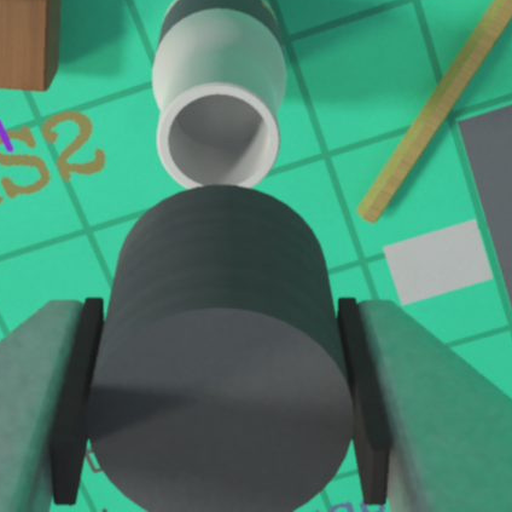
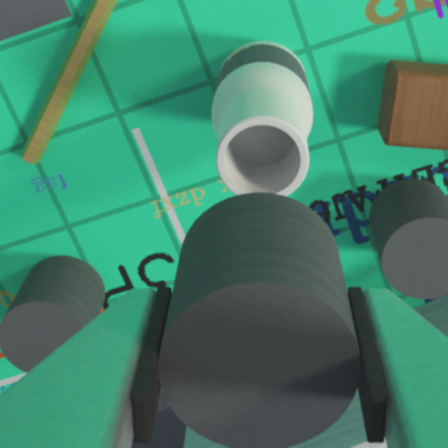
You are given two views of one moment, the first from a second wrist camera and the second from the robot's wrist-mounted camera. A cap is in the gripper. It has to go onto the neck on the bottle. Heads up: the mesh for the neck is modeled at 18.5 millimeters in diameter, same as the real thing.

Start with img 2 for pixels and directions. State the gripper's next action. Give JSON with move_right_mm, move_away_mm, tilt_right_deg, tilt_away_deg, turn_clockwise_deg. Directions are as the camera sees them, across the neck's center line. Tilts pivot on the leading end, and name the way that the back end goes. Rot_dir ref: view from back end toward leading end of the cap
{"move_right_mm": 0.5, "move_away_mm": -0.2, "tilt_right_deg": 0, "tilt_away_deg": 0, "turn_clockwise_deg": 0}

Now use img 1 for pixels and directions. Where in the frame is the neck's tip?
(218, 141)

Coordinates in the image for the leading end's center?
(221, 278)

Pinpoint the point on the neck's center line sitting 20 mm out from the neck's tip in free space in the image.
(218, 205)

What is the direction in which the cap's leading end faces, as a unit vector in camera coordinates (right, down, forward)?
[0.00, -0.31, 0.95]

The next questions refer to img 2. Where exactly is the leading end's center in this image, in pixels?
(259, 263)

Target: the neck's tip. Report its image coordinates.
(262, 160)

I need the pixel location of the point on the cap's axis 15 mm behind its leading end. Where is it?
(259, 326)

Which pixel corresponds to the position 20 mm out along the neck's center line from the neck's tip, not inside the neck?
(262, 207)

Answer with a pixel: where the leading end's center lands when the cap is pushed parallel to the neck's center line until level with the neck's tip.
(260, 161)

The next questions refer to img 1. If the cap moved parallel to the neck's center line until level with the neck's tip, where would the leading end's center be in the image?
(221, 140)
